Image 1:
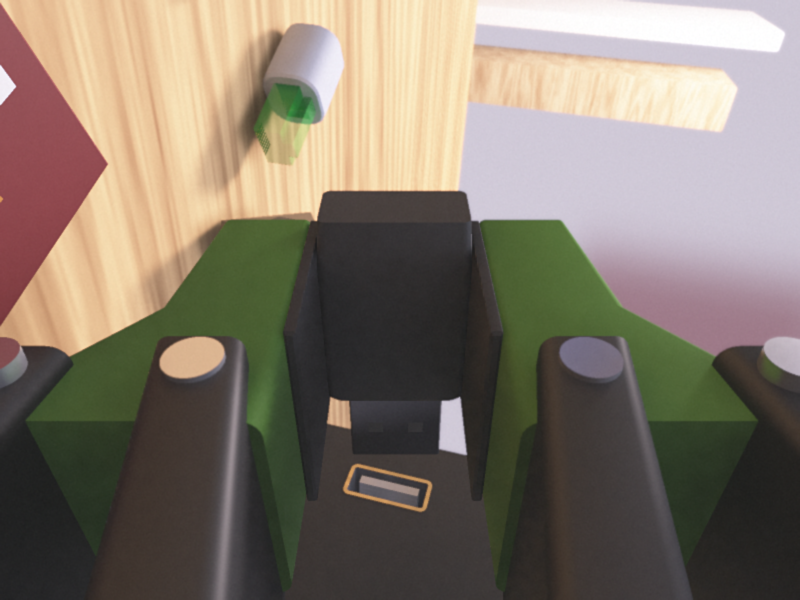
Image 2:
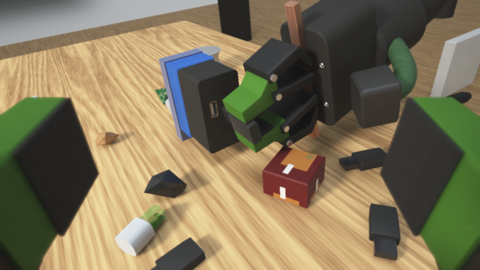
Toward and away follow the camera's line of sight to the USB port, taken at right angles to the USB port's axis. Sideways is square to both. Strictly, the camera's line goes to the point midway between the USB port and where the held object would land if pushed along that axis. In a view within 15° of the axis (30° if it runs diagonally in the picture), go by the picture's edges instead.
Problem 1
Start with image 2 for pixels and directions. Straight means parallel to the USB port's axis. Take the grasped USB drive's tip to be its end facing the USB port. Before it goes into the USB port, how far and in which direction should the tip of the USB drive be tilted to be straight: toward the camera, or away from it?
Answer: 1.5° away from the camera
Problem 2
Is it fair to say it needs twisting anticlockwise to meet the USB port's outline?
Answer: No
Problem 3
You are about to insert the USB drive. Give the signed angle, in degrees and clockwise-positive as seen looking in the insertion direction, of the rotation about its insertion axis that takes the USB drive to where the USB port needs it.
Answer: +14.6°
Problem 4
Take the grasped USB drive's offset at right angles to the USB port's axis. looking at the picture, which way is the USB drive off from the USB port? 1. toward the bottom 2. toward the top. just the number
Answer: 2
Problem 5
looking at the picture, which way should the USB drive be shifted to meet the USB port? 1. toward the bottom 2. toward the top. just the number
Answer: 1
